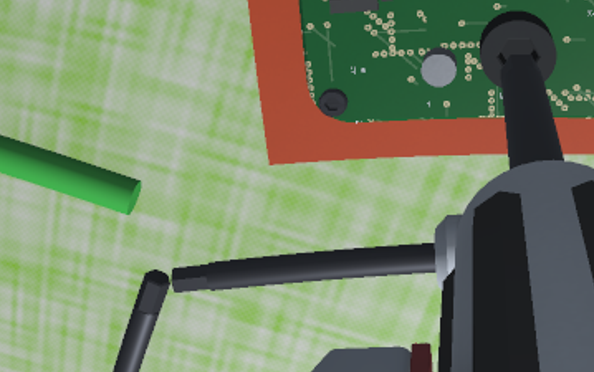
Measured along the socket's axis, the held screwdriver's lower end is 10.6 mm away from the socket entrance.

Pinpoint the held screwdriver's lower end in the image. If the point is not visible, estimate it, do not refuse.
[520, 70]
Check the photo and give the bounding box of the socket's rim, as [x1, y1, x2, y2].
[499, 40, 537, 72]
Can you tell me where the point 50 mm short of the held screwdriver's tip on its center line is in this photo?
[538, 172]
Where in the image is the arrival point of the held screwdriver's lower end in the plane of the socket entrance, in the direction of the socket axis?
[517, 56]
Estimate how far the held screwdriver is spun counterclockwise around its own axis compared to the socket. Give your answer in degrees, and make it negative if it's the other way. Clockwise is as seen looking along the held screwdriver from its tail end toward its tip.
0
